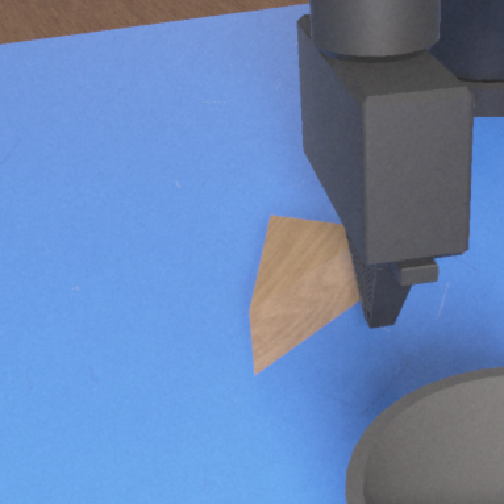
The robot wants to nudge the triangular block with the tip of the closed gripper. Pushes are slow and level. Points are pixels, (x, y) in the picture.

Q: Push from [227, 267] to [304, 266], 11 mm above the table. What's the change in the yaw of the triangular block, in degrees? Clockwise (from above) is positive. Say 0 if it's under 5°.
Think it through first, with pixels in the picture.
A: In the picture, it goes mostly right.
The center of mass is at [302, 278]. Projected to the push's height, it's at [302, 284].
The push's line passes above the center of mass.
Pushing right, above the center of mass, turns it clockwise.
Answer: 20
